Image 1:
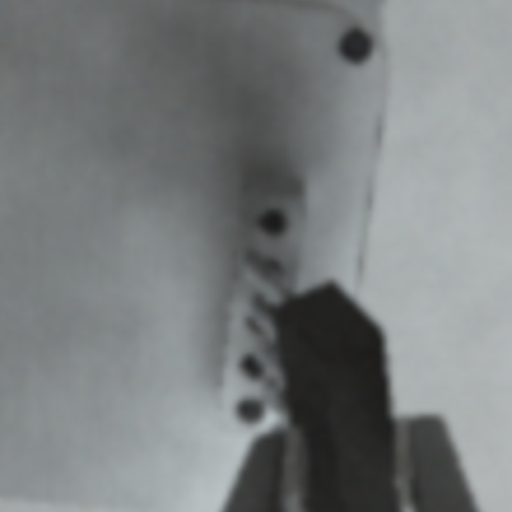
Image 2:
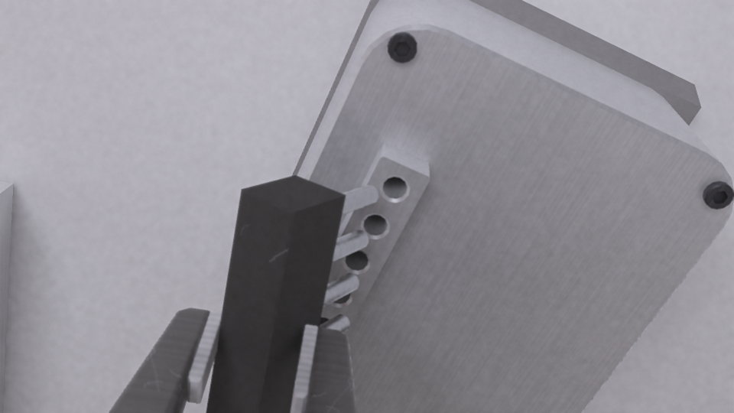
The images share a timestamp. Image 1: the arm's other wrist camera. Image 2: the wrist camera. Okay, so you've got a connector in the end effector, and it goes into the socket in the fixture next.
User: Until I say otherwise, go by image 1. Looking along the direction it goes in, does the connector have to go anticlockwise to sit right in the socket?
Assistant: No
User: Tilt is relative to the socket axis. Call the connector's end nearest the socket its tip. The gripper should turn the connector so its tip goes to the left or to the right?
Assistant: So the tip goes to the right.
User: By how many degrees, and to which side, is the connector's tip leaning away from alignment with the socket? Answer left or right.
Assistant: 30 degrees, left
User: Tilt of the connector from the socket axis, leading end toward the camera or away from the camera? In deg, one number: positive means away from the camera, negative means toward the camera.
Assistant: -2
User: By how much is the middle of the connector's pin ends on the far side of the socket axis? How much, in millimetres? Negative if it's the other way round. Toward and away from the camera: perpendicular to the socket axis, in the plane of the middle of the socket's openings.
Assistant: 0
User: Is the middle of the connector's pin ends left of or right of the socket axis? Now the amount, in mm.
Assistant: 0 mm
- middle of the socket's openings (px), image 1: (261,320)
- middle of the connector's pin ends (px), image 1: (262,347)
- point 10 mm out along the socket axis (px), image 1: (258,359)
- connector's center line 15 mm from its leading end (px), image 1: (315,408)
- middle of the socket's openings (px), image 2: (356,262)
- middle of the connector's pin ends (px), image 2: (351,281)
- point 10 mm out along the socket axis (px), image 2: (352,292)
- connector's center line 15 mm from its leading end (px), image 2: (300,307)
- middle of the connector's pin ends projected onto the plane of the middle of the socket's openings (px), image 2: (354,261)
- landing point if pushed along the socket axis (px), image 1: (264,320)
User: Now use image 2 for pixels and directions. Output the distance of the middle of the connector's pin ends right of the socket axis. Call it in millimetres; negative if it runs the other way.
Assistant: 0
